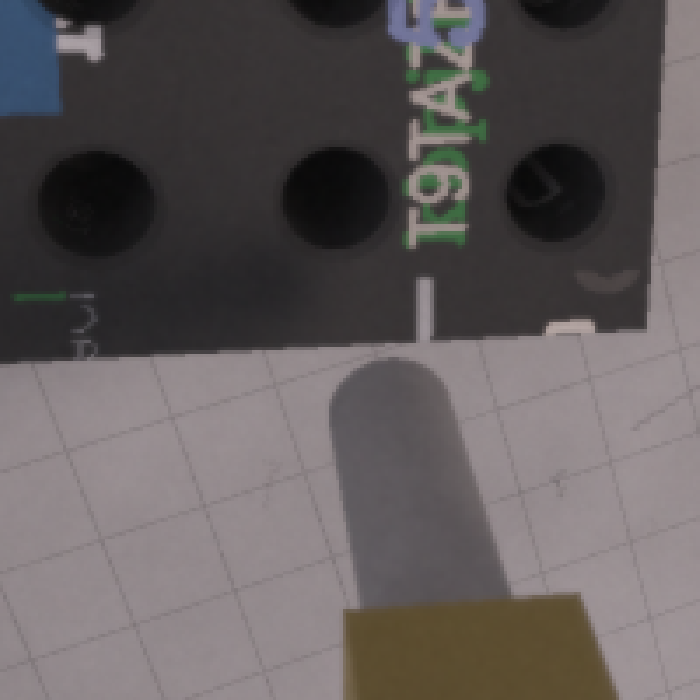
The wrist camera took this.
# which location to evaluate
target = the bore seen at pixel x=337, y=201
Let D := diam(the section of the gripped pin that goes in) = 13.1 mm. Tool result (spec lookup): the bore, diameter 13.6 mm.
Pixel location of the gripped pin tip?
[390, 413]
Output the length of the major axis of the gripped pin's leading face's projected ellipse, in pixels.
124 px
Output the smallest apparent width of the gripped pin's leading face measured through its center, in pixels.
107 px
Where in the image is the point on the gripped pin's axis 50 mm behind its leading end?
[455, 681]
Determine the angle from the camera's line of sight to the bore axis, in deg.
18°
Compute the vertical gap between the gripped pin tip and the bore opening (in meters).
0.0424 m
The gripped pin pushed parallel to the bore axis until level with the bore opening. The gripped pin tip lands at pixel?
[337, 284]
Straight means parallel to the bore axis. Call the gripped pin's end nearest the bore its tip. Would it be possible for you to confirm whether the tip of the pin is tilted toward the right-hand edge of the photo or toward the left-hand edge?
It is tilted toward the right-hand edge.
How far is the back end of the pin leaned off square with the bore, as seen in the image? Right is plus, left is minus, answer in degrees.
-4°
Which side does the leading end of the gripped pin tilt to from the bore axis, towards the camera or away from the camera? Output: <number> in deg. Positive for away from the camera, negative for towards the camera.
-2
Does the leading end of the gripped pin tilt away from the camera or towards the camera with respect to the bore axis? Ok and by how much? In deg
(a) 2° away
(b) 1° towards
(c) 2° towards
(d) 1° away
c
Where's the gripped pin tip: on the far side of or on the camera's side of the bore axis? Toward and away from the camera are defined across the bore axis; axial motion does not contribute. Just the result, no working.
Far side
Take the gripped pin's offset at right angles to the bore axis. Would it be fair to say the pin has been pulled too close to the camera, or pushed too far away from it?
pushed
